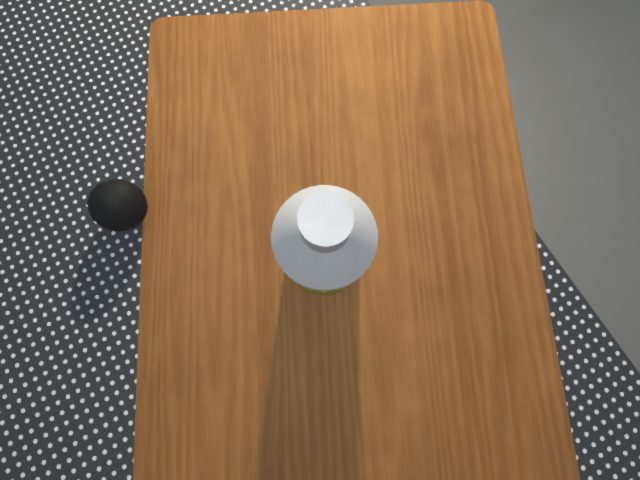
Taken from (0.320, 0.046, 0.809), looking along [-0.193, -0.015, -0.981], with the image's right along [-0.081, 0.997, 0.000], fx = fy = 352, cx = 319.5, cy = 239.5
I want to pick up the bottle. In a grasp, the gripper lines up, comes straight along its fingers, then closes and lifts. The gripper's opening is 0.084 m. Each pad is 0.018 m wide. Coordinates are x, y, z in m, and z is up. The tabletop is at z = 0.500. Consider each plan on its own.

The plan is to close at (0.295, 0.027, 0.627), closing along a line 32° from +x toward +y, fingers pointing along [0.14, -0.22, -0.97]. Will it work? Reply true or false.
false

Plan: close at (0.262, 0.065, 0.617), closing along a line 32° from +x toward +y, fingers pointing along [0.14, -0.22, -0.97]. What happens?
The fingers miss it, and close on air.
